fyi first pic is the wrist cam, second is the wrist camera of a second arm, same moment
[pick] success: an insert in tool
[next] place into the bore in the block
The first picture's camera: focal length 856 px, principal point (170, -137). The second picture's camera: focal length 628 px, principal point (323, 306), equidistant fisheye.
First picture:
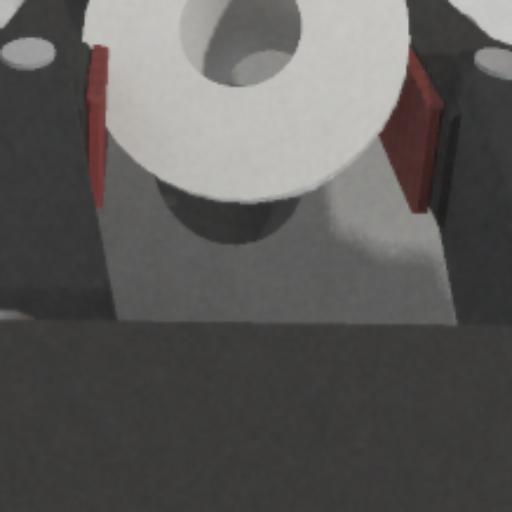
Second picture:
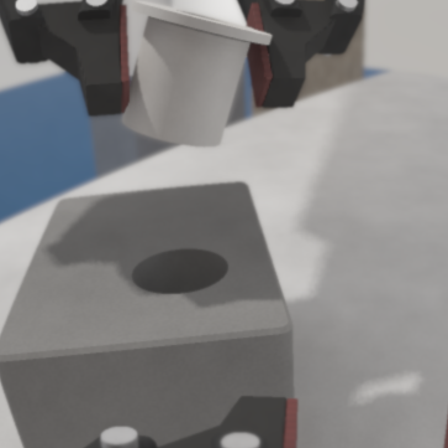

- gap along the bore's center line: 34.4 mm
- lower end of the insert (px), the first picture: (270, 98)
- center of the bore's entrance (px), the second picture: (179, 269)
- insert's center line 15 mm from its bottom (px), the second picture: (189, 64)
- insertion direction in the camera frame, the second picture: [-0.01, 0.86, 0.51]
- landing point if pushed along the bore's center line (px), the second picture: (183, 270)
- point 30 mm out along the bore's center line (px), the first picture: (270, 113)
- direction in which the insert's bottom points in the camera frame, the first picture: [0.21, 0.49, 0.84]
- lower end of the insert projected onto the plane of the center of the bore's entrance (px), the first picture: (224, 155)

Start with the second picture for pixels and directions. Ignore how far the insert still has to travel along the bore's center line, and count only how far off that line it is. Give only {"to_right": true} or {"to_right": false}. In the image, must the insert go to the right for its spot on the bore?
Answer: {"to_right": false}

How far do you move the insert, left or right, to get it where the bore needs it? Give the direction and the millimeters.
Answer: 1.0 mm left

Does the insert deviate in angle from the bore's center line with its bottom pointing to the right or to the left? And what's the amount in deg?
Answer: 18° left

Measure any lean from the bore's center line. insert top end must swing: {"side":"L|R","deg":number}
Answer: {"side":"L","deg":18}
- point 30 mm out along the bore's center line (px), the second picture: (168, 149)
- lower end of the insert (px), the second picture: (171, 130)

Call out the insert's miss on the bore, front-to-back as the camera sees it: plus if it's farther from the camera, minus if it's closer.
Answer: -0.7 mm

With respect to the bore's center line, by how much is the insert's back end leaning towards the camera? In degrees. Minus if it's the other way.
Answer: -1
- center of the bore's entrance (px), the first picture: (230, 160)

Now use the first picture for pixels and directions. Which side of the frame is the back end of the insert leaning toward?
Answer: Left

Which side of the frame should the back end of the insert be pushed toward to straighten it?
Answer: Right
